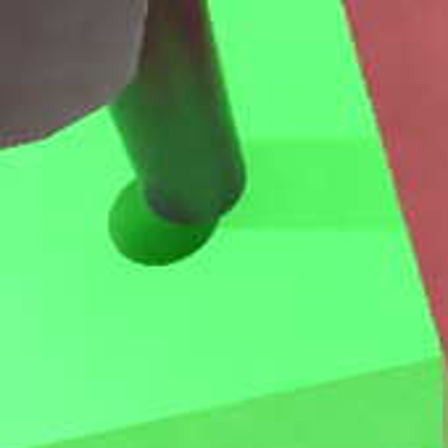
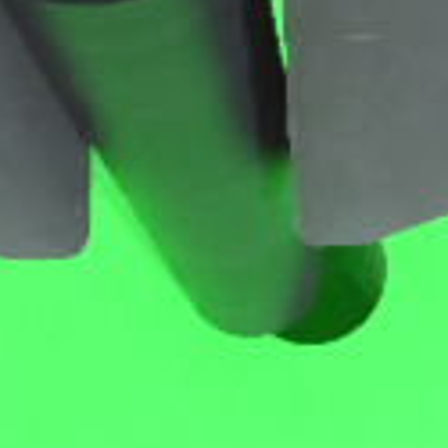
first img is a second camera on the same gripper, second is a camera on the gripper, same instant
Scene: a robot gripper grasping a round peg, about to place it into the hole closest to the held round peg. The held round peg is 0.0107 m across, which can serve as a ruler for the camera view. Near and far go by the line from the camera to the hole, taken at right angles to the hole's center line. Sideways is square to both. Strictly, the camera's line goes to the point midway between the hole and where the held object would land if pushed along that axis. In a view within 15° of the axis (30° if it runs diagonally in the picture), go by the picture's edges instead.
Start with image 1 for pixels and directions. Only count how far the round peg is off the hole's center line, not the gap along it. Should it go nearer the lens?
Yes

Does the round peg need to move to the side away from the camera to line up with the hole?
No

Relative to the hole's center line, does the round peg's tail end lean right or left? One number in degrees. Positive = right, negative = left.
+4
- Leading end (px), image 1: (194, 180)
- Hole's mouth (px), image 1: (163, 214)
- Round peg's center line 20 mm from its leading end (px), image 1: (149, 39)
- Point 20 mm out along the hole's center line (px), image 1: (95, 85)
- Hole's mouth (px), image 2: (310, 269)
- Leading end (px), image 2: (250, 269)
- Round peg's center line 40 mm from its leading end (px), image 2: (153, 17)
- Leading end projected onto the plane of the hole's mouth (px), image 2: (251, 270)
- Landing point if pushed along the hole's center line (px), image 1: (195, 183)
